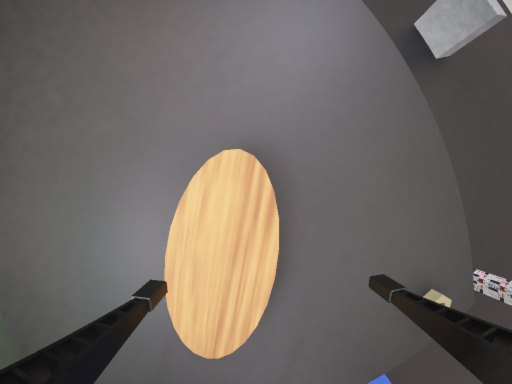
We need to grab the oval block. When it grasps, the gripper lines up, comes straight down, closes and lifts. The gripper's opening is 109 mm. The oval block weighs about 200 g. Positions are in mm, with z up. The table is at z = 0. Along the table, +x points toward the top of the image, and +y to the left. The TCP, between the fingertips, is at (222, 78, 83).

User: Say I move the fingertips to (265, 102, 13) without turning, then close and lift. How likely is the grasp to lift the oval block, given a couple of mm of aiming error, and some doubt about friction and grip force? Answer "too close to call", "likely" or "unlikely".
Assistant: likely

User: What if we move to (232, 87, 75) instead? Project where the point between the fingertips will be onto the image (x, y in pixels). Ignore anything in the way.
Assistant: (254, 268)

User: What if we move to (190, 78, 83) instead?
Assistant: (270, 340)

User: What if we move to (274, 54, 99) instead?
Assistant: (331, 188)

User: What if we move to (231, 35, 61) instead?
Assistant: (339, 259)

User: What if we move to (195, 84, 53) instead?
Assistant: (258, 309)

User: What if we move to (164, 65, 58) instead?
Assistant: (286, 348)
